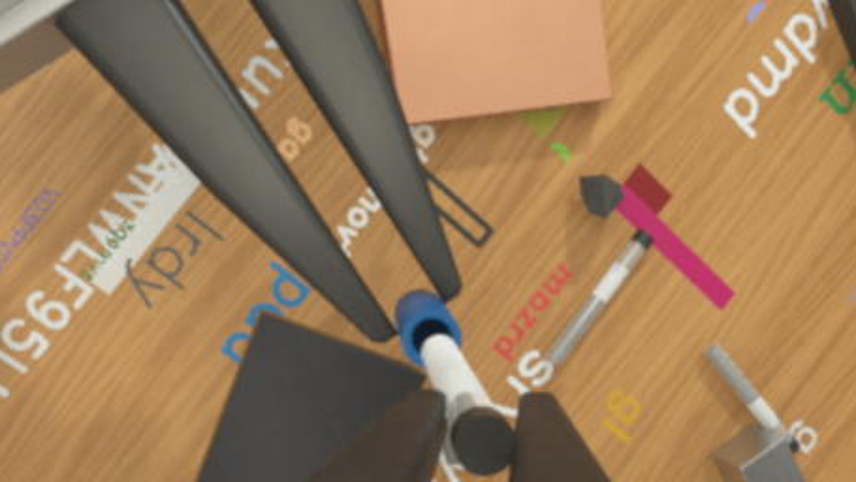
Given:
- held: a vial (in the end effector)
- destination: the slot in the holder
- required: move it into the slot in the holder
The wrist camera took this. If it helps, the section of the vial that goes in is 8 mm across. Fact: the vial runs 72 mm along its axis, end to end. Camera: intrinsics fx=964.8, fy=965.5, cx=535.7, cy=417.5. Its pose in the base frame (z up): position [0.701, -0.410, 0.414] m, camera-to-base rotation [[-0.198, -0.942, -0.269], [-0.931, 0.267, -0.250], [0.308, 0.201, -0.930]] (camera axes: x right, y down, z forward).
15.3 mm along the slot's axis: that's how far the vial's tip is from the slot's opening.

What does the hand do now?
It's lined up and straight, so guide it straight in.
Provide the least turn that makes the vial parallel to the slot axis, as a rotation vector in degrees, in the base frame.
[0, 0, 0]
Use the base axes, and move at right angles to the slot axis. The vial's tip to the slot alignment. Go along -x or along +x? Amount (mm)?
+x, 0.1 mm
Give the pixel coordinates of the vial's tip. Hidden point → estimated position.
x=439, y=352
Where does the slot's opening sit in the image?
x=432, y=339
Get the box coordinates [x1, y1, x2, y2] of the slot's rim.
[411, 319, 452, 359]
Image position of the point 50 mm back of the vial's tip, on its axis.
x=467, y=409
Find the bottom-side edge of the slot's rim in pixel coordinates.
x=432, y=359
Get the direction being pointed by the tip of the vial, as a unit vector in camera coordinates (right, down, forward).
[-0.19, -0.26, 0.95]
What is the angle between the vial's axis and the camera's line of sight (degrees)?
13°
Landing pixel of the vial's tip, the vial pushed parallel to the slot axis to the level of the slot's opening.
x=433, y=339
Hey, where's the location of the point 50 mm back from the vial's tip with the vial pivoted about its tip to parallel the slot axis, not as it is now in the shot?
x=466, y=410
